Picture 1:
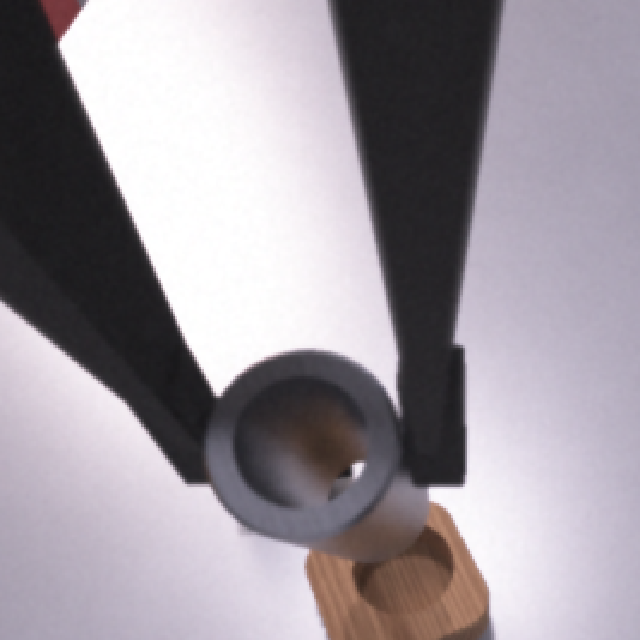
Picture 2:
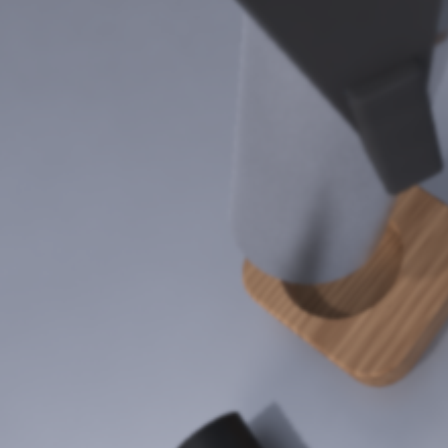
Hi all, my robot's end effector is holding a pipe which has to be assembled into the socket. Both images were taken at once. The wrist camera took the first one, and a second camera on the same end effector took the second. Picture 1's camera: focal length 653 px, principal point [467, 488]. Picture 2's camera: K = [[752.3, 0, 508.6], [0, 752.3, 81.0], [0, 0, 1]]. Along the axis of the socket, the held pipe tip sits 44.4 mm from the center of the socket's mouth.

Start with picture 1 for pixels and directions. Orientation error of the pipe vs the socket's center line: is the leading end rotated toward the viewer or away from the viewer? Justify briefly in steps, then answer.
Leading end at [369, 501]
50 mm back along its center line: [329, 466]
If it were straight, that would be at [335, 384]
The difference has a component of 68.4 px toward the viewer
At about 3.93 px/mm, that's 68.4 / 3.93 = 17.4 mm
Its upper end leans asin(17.4 / 50) = 20° that way, so its leading end points away from the viewer
Final answer: away
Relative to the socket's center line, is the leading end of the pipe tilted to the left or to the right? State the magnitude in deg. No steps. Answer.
6° right
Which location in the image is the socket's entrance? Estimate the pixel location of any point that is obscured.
[403, 566]
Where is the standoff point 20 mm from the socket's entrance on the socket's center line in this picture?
[397, 540]
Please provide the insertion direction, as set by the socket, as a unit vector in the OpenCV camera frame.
[0.01, 0.51, 0.86]
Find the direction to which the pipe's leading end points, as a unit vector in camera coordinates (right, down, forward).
[0.01, 0.16, 0.99]
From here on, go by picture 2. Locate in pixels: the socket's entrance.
[341, 256]
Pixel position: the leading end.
[310, 212]
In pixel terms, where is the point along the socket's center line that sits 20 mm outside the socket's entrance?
[325, 231]
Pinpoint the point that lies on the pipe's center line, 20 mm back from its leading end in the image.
[322, 161]
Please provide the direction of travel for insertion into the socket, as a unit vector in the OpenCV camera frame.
[0.01, 0.51, 0.86]
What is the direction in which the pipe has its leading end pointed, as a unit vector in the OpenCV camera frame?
[-0.30, 0.63, 0.71]
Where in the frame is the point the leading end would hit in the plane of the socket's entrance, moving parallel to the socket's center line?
[349, 271]
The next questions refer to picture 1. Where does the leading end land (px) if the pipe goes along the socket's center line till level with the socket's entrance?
[388, 567]
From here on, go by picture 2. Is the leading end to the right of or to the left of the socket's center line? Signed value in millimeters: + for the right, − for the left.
2.8
